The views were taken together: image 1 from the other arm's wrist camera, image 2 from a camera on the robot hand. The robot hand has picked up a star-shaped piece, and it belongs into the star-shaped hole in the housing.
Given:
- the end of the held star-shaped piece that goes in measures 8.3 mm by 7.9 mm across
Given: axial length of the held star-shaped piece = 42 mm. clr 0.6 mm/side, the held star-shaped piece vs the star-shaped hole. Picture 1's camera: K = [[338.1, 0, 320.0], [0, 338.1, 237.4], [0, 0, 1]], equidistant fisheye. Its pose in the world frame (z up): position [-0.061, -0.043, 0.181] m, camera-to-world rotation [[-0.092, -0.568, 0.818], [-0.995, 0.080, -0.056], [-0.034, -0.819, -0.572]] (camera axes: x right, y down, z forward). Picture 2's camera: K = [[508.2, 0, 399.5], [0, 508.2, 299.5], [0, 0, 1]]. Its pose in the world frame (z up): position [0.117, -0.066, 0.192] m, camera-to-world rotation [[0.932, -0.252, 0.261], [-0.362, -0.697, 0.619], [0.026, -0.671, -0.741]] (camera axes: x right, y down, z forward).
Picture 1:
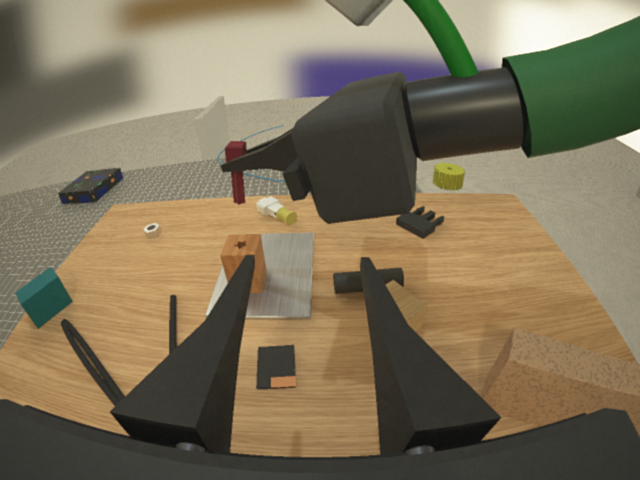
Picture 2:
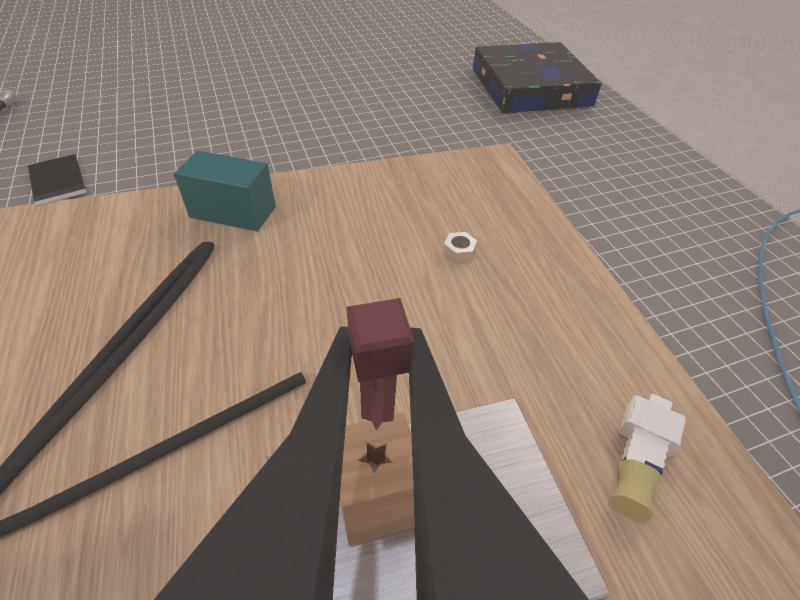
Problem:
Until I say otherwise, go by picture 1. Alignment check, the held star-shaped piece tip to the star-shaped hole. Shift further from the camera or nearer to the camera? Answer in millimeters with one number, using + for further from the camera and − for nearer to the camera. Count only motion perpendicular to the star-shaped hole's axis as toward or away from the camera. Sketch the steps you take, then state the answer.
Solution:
Picture 1: leading end at (240, 202), star-shaped hole at (240, 244)
Picture 2: leading end at (377, 415), star-shaped hole at (375, 456)
Let g be the gap along the axis, d the offset away from picture 1's camera, and s the offset to the right in picture 1
s ≈ 5.0 mm
In picture 1 it looks 27.6 mm out along the axis: 0.83 g + 0.56 d - 0.01 s = 27.6
In picture 2 it looks 0.8 mm across the axis (right is positive): 0.86 d + 0.5 s = 0.8
Solving: g = 34.6 mm, d = -2.0 mm
Final answer: +2.0

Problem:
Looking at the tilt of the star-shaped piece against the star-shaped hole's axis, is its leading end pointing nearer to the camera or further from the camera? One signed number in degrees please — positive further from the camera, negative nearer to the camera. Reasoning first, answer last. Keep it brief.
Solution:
Leading end at (240, 202)
30 mm back along its center line: (236, 161)
If it were straight, that would be at (233, 161)
The difference has a component of 0.5 px nearer to the camera
At about 0.55 px/mm, that's 0.5 / 0.55 = 0.9 mm
Its rear end leans asin(0.9 / 30) = 2° that way, so its leading end points further from the camera
Final answer: +2

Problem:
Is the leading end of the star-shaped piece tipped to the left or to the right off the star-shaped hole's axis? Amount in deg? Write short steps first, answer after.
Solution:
Leading end at (240, 202)
30 mm back along its center line: (236, 161)
If it were straight, that would be at (233, 161)
The difference has a component of 3.5 px to the right
At about 1.58 px/mm, that's 3.5 / 1.58 = 2.2 mm
Its rear end leans asin(2.2 / 30) = 4° that way, so its leading end points to the left
Final answer: left, 4°

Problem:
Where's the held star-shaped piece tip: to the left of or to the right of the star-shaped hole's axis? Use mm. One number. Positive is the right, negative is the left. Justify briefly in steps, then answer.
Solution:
Leading end at (240, 202), star-shaped hole at (240, 244)
Gap along the axis ≈ 34.8 mm
Pushed straight in, it lands at (247, 244)
Its miss has a component of 6.8 px to the right
Scale that way ≈ 1.36 px/mm
Offset = 6.8 / 1.36 = 5.0 mm
Final answer: +5.0
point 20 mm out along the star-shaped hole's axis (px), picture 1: (236, 221)
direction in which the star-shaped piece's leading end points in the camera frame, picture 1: [-0.04, 0.82, 0.58]
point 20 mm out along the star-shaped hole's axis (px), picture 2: (375, 425)
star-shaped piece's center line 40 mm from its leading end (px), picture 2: (379, 326)
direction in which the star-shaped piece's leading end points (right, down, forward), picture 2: [-0.04, 0.61, 0.79]
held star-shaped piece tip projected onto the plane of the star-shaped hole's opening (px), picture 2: (378, 472)

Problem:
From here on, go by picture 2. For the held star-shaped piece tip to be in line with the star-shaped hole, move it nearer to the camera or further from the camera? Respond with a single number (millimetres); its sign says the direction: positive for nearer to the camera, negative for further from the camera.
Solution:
-5.3

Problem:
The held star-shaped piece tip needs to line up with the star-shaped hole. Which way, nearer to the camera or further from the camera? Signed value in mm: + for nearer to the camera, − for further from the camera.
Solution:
-5.3
